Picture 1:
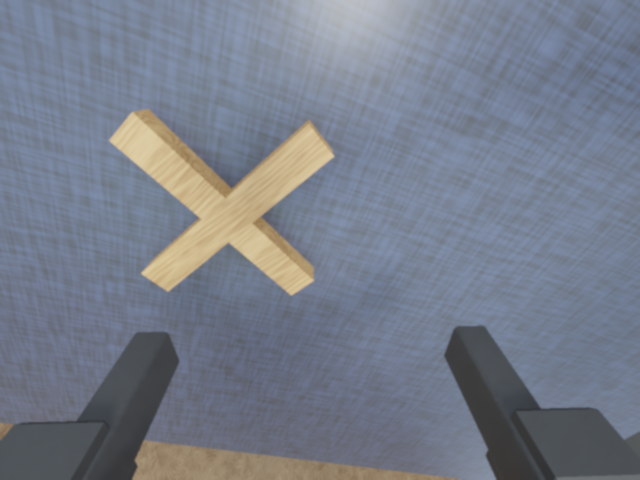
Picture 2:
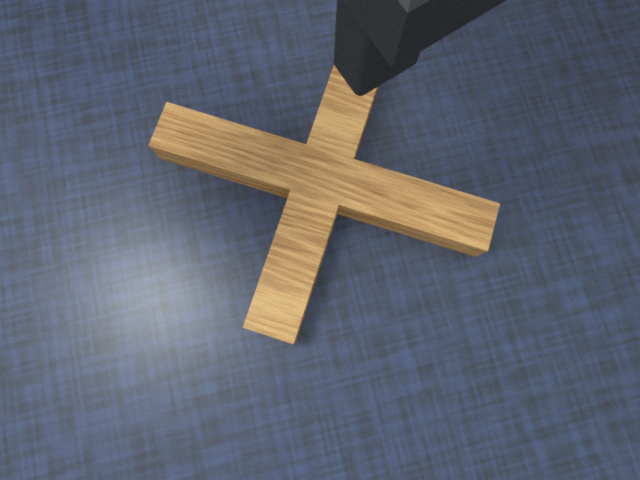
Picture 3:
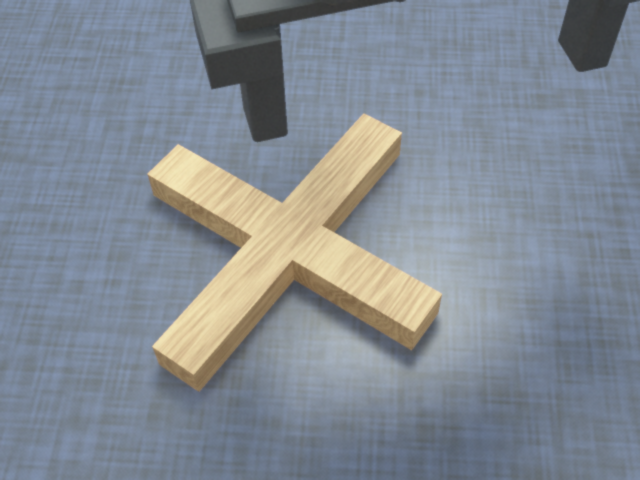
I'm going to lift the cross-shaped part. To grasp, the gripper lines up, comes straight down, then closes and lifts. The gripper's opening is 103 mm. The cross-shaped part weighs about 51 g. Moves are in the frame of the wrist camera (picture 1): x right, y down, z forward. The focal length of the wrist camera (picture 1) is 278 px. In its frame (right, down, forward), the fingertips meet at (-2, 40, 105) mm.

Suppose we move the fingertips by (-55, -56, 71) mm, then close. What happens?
It's held firmly, and lifts cleanly.

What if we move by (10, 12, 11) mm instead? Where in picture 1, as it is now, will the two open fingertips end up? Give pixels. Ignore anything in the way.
(211, 366) and (458, 361)

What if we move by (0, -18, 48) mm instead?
(221, 280) and (408, 277)

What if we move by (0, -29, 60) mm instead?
(228, 258) and (401, 256)

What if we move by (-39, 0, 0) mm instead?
(71, 347) and (347, 342)

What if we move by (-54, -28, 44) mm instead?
(115, 261) and (310, 259)

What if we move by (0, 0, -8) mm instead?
(162, 356) and (458, 350)

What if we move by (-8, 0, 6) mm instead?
(161, 341) and (420, 336)

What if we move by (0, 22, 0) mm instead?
(174, 407) and (448, 400)
